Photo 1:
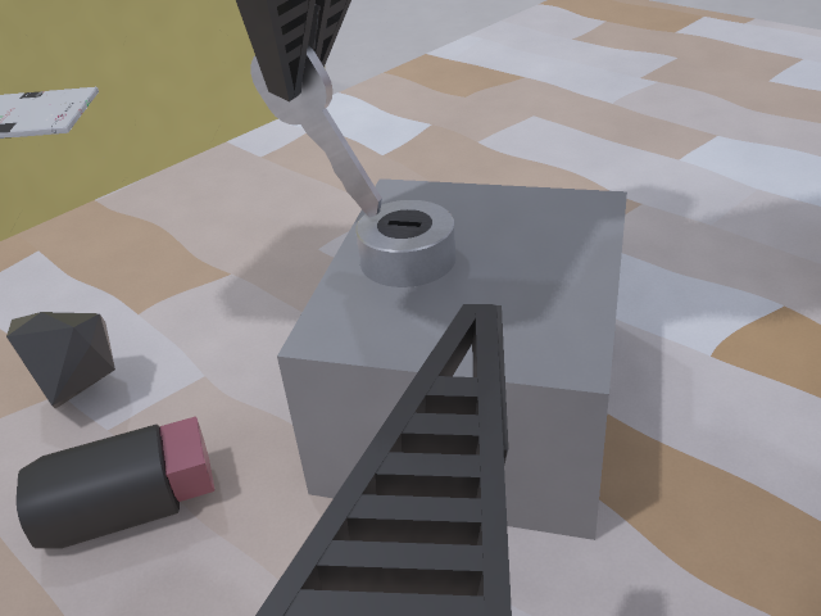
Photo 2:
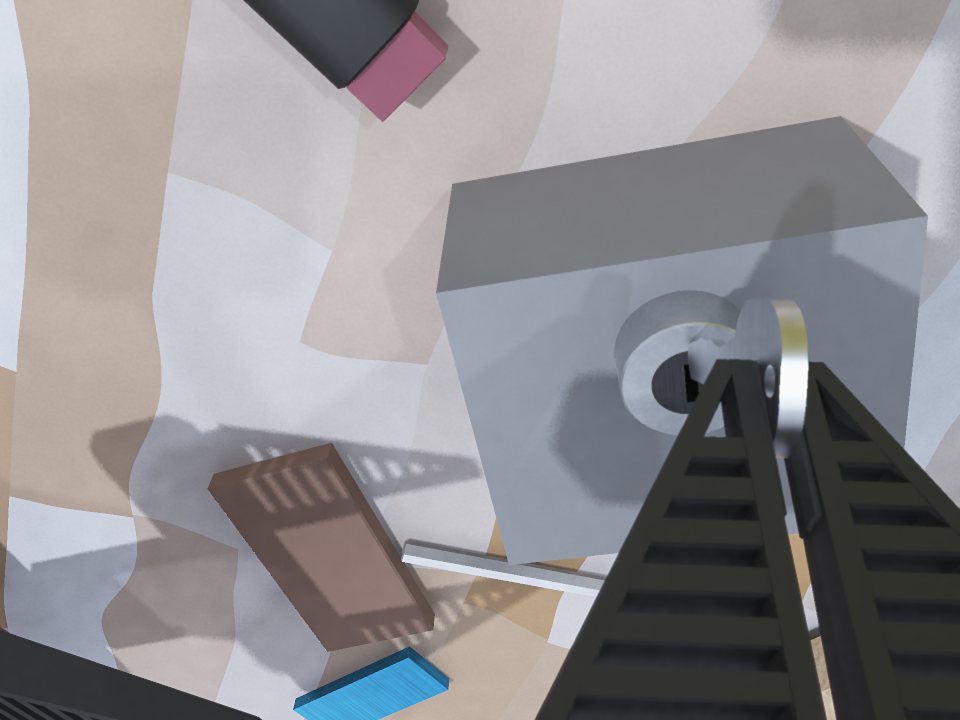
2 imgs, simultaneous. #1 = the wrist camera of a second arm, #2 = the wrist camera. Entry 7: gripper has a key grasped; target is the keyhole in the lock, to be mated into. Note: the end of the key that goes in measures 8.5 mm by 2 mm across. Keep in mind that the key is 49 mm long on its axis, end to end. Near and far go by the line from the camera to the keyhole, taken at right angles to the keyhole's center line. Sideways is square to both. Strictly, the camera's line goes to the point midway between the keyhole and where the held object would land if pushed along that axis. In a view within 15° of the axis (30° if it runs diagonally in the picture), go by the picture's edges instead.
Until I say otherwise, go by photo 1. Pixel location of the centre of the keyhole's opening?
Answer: x=404, y=223

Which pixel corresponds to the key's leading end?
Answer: x=374, y=214

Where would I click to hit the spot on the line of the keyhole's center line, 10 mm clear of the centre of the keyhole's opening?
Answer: x=401, y=189

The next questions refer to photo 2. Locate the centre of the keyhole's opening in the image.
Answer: x=691, y=382

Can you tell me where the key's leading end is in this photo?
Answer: x=693, y=352

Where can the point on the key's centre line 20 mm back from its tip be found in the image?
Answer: x=725, y=362

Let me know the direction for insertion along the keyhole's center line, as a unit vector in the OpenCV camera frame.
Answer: [0.03, -0.58, 0.82]

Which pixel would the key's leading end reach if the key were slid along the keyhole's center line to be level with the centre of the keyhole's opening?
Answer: x=692, y=346

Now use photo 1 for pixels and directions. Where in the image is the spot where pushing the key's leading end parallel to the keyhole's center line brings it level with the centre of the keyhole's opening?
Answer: x=375, y=220

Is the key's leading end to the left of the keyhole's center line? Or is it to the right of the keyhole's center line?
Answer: Left

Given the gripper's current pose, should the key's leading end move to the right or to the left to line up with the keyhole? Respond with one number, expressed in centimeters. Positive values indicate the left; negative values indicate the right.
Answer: -0.7

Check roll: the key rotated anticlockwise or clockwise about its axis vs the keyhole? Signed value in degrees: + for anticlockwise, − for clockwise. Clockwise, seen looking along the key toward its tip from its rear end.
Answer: -12

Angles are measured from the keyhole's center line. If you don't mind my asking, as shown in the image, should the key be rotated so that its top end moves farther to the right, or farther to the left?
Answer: Its top end should move 25° farther to the right.

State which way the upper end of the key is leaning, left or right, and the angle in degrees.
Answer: Left, 25 degrees

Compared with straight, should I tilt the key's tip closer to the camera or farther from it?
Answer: Farther from the camera.

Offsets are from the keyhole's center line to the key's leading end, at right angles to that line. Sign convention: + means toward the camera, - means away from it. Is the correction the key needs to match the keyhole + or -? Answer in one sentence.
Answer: The correction is +.
